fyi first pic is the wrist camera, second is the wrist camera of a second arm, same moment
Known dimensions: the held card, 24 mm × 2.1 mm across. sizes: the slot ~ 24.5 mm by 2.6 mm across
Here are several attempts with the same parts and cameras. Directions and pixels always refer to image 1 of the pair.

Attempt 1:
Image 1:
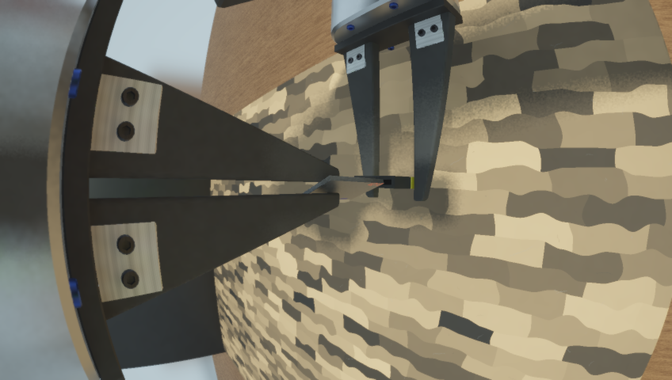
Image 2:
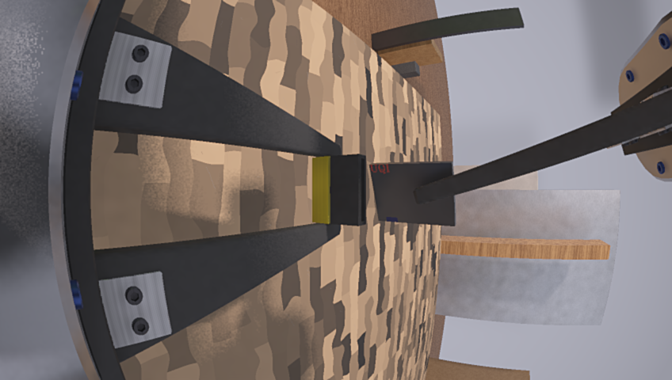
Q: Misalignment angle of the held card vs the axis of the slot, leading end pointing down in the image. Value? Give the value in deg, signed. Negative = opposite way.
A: 2
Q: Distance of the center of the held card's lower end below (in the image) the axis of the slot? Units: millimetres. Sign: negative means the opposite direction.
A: 4.1
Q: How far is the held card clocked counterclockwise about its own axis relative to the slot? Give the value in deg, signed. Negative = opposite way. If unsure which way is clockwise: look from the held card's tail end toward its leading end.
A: 22
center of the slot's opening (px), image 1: [372, 181]
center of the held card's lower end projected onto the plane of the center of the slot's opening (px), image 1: [370, 189]

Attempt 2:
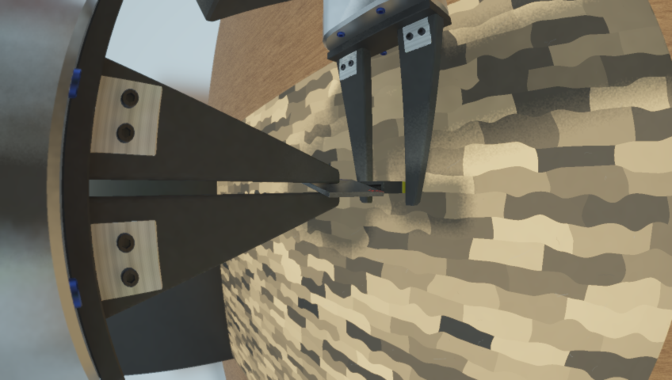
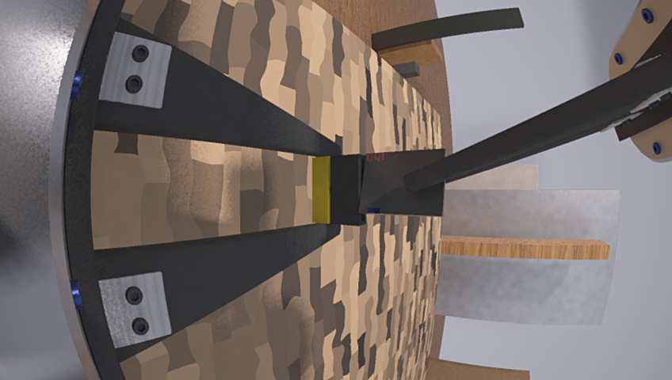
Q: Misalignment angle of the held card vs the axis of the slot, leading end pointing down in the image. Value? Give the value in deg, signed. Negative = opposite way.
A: 0
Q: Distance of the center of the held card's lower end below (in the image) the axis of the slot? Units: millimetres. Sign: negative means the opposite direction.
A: 0.0
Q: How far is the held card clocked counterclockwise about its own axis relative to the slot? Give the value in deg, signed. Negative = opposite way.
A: -15
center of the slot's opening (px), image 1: [363, 187]
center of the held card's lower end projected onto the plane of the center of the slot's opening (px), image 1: [367, 187]

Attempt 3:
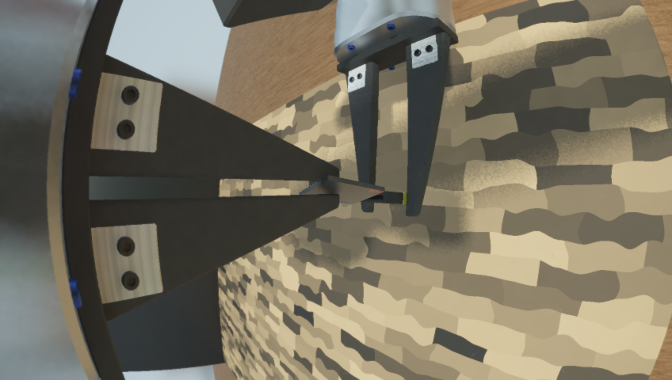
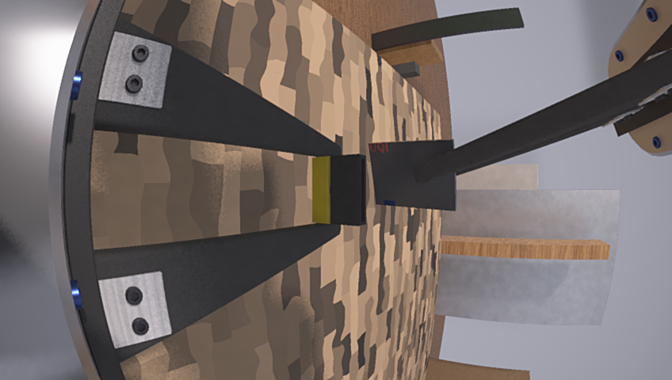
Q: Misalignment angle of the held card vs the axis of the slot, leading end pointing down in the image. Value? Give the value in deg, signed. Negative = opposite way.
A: 5
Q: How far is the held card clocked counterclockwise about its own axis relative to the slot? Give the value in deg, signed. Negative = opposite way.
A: 17
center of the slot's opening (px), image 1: [365, 196]
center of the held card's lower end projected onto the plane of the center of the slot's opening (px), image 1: [374, 196]
